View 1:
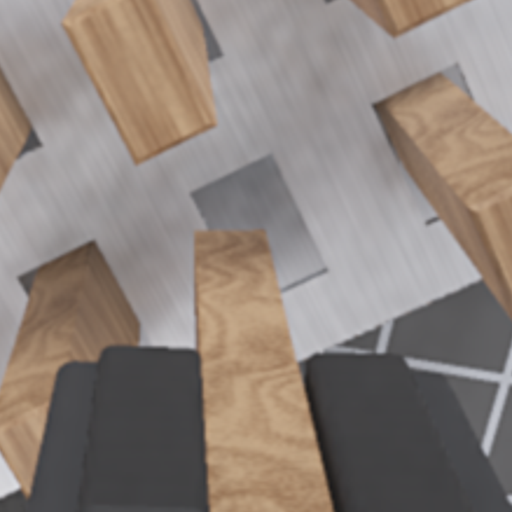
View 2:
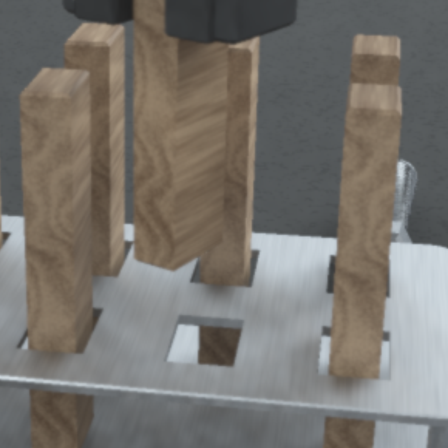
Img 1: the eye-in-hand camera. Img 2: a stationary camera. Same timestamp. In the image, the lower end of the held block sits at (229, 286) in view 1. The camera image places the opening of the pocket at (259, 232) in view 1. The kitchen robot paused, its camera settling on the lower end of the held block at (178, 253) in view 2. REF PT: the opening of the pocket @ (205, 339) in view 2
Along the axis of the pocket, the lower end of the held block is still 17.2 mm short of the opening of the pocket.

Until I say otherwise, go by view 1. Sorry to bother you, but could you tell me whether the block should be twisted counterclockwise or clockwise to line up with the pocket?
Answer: Counterclockwise
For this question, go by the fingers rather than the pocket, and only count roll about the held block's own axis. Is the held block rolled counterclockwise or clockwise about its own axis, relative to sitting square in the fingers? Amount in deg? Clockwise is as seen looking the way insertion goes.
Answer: Counterclockwise, 3 deg
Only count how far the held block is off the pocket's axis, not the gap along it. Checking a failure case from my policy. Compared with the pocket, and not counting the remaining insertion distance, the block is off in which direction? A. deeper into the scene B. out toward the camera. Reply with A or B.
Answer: A
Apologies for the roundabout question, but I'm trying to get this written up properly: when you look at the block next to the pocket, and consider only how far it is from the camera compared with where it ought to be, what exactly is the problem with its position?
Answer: It's too far from the camera
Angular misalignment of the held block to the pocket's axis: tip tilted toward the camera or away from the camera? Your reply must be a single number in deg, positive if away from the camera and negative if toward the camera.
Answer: 0
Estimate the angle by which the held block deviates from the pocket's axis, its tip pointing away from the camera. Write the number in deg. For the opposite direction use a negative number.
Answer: 0
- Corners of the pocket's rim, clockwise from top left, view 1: (189, 192), (271, 152), (329, 271), (248, 308)
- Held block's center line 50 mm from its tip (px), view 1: (252, 467)
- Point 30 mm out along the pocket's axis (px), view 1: (276, 306)
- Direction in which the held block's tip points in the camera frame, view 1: [0.01, -0.34, 0.94]
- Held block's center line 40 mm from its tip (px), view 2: (181, 41)
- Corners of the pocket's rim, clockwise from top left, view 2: (179, 314), (244, 319), (233, 367), (163, 361)
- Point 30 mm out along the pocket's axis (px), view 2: (209, 191)
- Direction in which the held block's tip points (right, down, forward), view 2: [0.00, 0.92, 0.40]
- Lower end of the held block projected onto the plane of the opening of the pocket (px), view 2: (177, 336)
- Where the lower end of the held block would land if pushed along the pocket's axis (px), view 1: (224, 246)
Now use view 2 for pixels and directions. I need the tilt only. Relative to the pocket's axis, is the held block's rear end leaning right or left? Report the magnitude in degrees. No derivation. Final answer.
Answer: 0 deg
